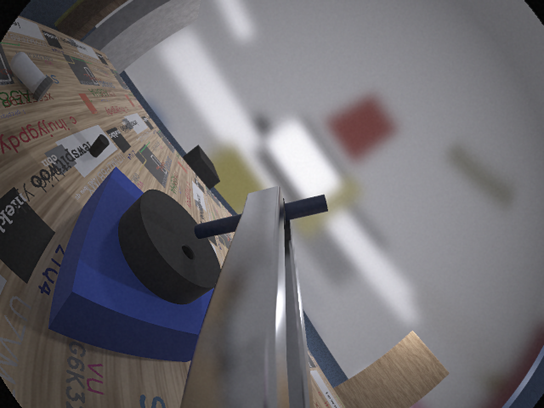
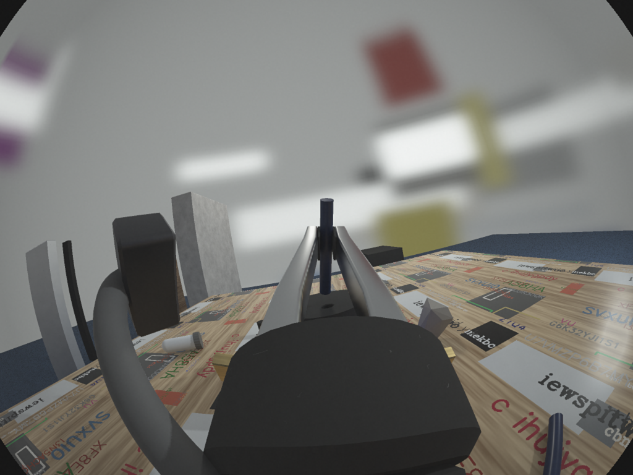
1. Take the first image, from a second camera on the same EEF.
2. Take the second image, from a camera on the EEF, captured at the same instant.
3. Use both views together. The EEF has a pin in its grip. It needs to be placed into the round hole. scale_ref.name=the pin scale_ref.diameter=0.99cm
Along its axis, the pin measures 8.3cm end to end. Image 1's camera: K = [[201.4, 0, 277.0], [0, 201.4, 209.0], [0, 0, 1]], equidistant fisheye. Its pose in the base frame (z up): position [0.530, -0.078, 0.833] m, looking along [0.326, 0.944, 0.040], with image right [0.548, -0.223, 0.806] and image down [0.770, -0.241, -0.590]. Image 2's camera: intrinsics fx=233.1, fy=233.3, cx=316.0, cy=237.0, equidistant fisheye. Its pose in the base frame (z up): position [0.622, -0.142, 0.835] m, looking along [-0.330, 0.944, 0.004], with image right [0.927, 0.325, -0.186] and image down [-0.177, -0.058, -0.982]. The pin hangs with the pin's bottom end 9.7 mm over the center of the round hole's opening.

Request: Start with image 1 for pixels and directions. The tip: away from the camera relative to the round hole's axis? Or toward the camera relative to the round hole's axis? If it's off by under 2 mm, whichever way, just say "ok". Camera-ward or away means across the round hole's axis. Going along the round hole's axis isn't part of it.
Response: Away

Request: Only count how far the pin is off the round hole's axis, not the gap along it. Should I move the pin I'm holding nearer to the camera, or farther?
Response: I should move it nearer.
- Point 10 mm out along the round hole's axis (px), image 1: (200, 243)
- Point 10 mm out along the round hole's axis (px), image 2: (324, 294)
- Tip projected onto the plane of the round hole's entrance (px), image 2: (327, 301)
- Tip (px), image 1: (198, 231)
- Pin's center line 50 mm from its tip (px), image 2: (326, 240)
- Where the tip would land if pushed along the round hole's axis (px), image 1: (188, 239)
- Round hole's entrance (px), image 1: (188, 251)
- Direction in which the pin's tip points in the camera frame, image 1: [-0.96, 0.22, 0.18]
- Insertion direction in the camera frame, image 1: [-0.81, 0.59, -0.04]
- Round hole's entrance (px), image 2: (327, 306)
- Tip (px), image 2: (325, 291)
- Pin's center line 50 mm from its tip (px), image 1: (270, 215)

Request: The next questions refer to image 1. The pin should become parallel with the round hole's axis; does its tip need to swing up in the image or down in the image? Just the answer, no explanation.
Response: Down

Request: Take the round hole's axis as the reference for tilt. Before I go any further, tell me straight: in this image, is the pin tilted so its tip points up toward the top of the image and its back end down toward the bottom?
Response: Yes

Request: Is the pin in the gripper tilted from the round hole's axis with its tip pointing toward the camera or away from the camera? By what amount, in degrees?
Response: Away, 16 degrees

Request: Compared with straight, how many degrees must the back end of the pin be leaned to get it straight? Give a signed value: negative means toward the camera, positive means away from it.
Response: +16°

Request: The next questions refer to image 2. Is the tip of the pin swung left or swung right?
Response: It's swung left.

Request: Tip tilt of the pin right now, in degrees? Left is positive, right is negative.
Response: +10°
